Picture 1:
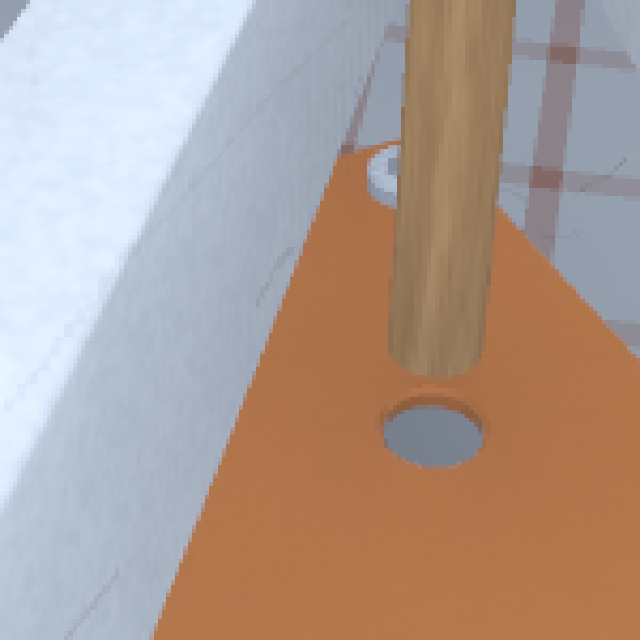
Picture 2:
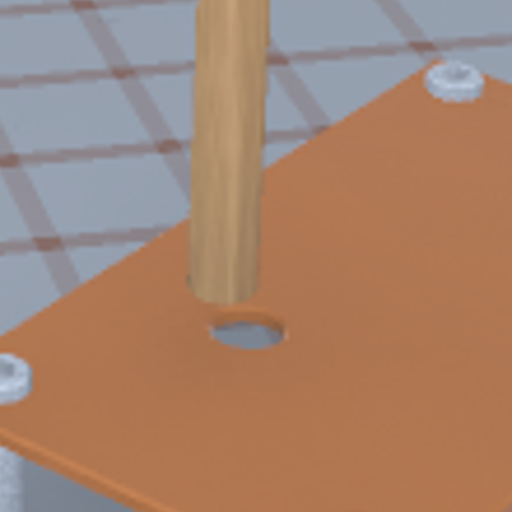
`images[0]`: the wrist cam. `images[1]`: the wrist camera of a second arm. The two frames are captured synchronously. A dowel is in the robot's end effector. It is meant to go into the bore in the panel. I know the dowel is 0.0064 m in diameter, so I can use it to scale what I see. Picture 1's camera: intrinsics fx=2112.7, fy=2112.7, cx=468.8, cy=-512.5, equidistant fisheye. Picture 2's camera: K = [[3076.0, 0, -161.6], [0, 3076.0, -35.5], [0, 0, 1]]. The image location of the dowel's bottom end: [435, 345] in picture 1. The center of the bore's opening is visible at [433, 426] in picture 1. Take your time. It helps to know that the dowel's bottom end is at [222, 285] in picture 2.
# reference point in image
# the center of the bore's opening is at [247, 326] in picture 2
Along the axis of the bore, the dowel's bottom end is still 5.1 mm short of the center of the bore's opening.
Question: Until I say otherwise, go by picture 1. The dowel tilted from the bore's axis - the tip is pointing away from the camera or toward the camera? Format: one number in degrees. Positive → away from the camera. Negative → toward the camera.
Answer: -1
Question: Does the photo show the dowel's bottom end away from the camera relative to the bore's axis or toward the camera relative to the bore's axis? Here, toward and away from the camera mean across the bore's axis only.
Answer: Away
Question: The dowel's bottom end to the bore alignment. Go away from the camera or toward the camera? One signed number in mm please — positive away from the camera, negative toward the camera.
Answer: -2.9
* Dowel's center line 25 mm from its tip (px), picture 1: [458, 50]
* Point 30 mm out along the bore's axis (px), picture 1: [465, 87]
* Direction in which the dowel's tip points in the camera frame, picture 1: [-0.06, 0.93, 0.35]
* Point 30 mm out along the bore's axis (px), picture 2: [267, 36]
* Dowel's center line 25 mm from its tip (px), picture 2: [232, 43]
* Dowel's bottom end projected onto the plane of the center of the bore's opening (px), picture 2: [219, 333]
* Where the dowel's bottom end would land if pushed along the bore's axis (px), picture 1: [431, 395]
